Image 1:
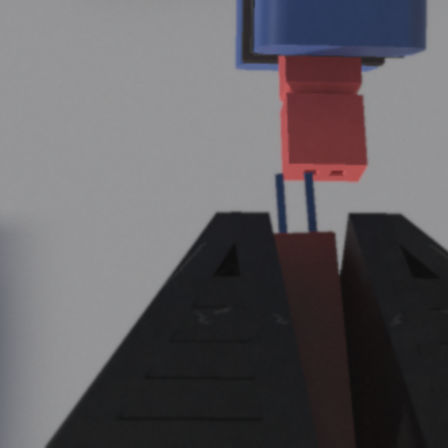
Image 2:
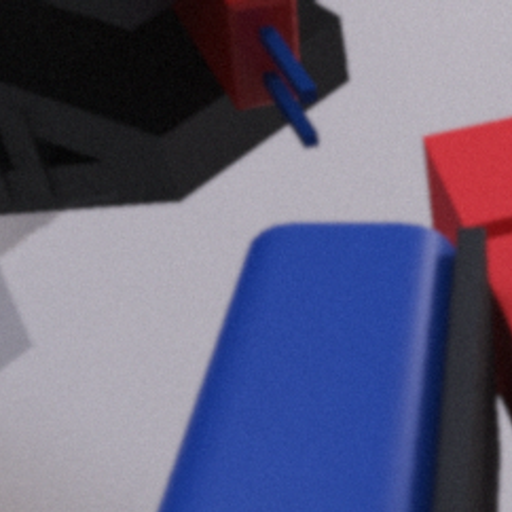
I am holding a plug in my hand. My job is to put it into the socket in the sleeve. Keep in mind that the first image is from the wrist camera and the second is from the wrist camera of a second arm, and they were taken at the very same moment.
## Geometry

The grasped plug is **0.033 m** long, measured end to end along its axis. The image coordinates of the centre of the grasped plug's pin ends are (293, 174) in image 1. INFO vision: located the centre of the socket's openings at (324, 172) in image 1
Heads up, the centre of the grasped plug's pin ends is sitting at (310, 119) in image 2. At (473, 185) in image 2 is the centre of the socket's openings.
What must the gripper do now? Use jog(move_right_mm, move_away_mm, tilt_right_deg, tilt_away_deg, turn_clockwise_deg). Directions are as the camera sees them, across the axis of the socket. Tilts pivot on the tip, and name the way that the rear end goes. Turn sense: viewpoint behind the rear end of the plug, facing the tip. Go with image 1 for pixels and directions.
jog(2.8, 7.8, -2, 8, 6)

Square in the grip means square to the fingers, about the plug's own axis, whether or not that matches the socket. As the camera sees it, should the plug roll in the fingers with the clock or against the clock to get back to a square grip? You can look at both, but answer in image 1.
with the clock
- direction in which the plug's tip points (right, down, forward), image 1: [0.00, -0.85, 0.52]
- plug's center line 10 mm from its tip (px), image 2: (242, 18)
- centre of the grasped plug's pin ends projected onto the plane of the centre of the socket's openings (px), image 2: (323, 152)
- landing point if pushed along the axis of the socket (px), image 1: (292, 145)
